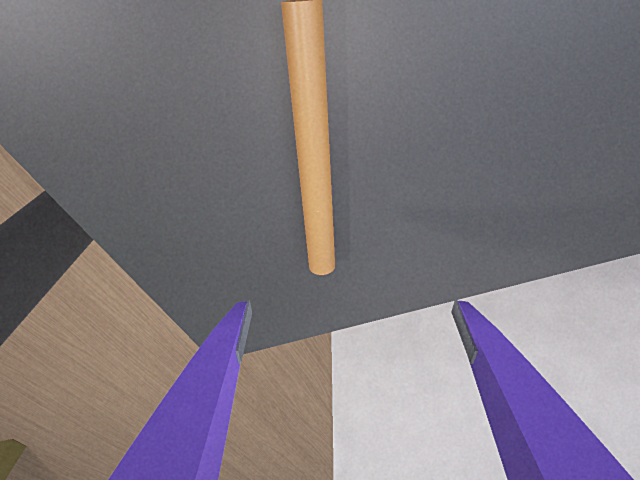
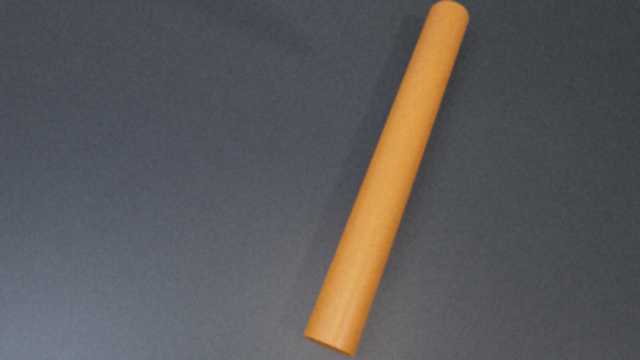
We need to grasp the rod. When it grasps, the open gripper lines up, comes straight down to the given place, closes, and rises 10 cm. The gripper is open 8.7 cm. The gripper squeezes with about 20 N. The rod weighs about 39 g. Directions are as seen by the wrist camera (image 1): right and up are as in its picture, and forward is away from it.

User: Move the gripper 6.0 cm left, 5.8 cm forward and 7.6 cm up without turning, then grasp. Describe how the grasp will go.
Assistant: A finger hits the rod on the way in.
